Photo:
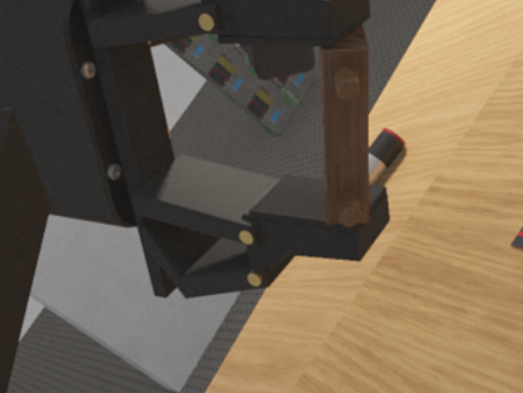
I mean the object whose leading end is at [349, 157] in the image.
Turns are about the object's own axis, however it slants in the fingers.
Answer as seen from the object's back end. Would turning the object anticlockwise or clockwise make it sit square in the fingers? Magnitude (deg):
Clockwise, 5°
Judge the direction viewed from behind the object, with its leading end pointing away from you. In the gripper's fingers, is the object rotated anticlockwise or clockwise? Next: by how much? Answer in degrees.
Anticlockwise, 5°
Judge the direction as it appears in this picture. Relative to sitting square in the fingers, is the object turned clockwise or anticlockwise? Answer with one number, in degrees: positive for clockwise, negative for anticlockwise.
5
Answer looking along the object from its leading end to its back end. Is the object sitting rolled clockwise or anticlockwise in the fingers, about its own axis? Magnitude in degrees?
Clockwise, 5°
